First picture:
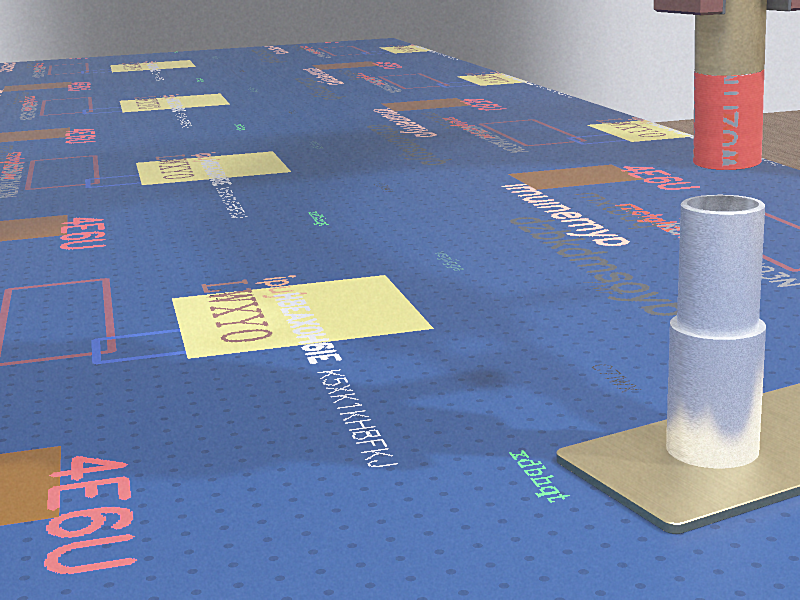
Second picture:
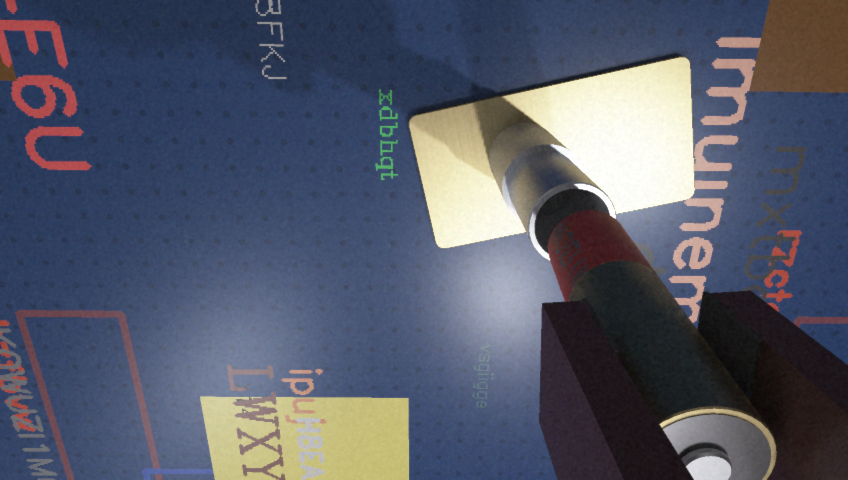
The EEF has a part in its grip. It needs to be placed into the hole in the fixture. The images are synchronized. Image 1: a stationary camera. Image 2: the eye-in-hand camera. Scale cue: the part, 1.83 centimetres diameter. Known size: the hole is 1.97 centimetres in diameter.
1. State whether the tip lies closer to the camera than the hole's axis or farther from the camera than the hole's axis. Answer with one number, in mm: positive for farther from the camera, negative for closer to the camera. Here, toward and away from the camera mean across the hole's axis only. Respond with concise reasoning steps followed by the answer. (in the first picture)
The first picture: tip at x=727, y=162, hole at x=722, y=203
The second picture: tip at x=586, y=245, hole at x=572, y=225
Let g be the gap along the axis, d the offset away from the first picture's camera, and s the offset to the right in the first picture
s ≈ 0.7 mm
In the first picture it looks 11.3 mm out along the axis: 0.97 g + 0.23 d = 11.3
In the second picture it looks -0.1 mm across the axis (right is positive): 0.93 d + 0.37 s = -0.1
Solving: g = 11.7 mm, d = -0.4 mm
=> -0.4

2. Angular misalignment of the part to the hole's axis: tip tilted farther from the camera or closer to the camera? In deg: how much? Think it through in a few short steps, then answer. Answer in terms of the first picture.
If it were straight, the part would be seen about 79° from end-on
It's seen about 75° from end-on
Its tail end leans 79 - 75 = 4° closer to the camera, so its tip points farther from the camera
=> farther, 4°

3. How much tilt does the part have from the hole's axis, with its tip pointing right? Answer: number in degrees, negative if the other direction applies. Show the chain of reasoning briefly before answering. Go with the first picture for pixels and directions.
Tip at x=727, y=162
30 mm back along its center line: x=729, y=53
If it were straight, that would be at x=731, y=52
The difference has a component of 2.2 px left
At about 3.86 px/mm, that's 2.2 / 3.86 = 0.6 mm
Its tail end leans asin(0.6 / 30) = 1° that way, so its tip points right
=> 1
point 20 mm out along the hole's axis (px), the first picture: x=725, y=132
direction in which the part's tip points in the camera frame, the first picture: [0.07, 0.93, 0.35]
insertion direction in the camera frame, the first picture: [0.04, 0.95, 0.30]
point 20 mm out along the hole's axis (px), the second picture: x=595, y=256
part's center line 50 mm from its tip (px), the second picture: x=660, y=385
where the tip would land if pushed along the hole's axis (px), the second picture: x=573, y=227
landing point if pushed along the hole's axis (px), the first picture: x=725, y=203

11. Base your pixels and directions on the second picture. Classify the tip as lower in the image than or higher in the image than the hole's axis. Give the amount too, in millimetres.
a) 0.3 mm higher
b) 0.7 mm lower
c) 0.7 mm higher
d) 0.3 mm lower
b

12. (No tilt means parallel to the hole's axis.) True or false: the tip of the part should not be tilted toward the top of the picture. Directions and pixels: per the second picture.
True

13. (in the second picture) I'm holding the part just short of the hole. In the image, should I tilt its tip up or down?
Down
